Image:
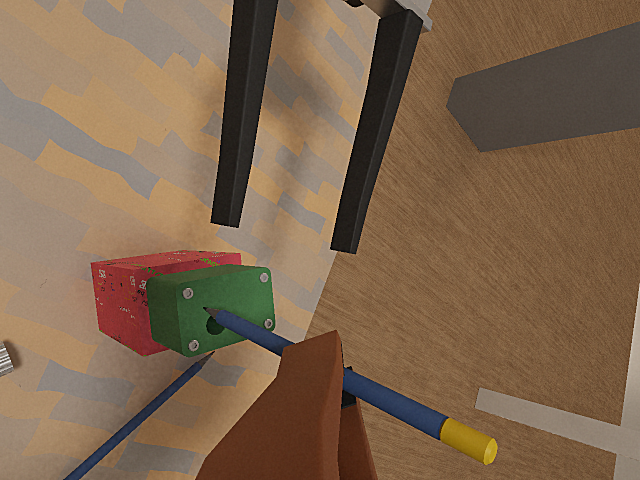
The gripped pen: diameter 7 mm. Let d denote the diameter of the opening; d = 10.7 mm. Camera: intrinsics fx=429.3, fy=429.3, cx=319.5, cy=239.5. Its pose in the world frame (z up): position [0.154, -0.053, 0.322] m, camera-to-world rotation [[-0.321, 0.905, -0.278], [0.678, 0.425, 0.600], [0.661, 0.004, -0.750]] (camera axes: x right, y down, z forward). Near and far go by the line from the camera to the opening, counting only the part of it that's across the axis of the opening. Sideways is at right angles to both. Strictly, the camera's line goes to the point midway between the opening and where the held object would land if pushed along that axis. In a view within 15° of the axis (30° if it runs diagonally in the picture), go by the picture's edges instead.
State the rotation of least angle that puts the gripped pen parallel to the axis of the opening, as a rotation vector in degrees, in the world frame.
[8, -6, 0]

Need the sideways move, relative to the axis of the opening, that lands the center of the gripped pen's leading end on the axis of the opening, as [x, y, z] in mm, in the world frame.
[5.4, 10.3, 0.0]

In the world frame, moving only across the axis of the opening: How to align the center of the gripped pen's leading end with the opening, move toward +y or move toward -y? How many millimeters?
+y, 10.3 mm

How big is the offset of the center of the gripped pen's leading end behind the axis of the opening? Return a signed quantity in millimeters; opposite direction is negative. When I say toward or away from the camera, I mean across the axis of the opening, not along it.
-9.9

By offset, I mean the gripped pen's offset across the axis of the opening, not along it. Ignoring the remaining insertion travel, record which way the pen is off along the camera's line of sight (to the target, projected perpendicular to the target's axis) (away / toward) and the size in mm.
Toward, 9.9 mm

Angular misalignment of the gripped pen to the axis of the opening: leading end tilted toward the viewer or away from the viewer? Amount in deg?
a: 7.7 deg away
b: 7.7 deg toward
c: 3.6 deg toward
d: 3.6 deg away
b

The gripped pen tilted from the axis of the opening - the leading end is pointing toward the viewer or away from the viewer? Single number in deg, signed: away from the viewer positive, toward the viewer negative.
-7.7

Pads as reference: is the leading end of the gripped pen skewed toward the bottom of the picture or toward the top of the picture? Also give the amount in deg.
up, 12.9 deg

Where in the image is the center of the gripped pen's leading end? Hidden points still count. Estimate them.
[203, 307]

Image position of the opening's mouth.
[216, 324]

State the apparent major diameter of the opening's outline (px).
22 px

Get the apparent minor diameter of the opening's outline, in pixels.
19 px

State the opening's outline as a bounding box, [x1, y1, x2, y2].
[206, 313, 225, 335]

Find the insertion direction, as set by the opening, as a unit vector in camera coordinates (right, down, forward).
[-0.66, 0.00, 0.75]

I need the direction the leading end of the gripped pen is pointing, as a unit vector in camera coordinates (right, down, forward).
[-0.71, -0.16, 0.68]

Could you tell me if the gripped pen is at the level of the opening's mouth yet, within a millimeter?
yes

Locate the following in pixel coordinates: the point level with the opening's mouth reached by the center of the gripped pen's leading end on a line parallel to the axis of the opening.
[203, 307]
